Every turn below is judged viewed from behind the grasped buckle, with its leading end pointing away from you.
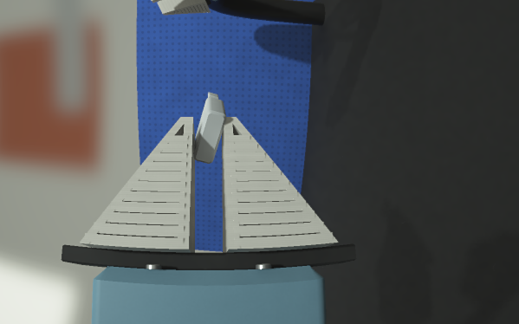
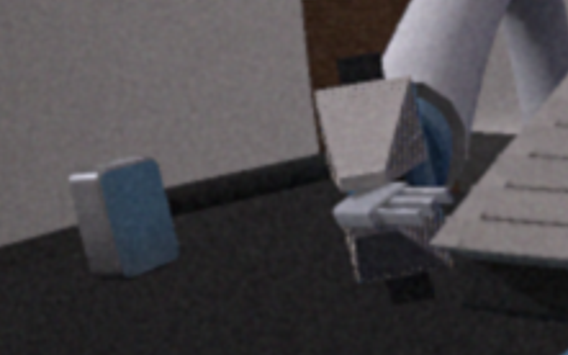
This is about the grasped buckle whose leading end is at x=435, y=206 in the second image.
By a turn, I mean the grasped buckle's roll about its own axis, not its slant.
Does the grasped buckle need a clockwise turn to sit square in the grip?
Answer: no
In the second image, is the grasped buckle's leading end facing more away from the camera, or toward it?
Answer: toward
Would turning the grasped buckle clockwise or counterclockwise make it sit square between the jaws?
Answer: counterclockwise
